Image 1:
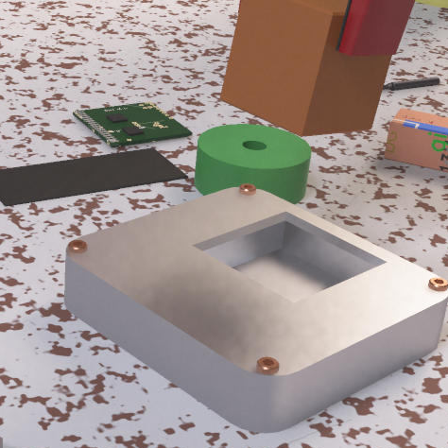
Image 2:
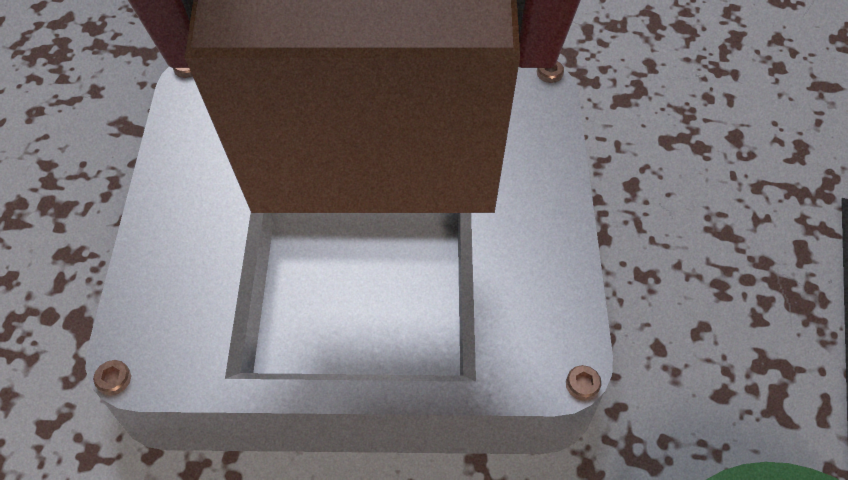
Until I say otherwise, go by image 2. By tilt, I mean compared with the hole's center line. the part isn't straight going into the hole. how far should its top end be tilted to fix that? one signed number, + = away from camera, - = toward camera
+9°
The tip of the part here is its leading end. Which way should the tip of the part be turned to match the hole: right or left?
Left
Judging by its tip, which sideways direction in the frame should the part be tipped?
Left
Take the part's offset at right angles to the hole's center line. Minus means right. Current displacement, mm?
-4.9 mm
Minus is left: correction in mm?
-4.9 mm
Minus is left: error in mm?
4.9 mm
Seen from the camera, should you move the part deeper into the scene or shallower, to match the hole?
Deeper
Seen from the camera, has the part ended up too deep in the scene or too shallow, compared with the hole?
Too shallow
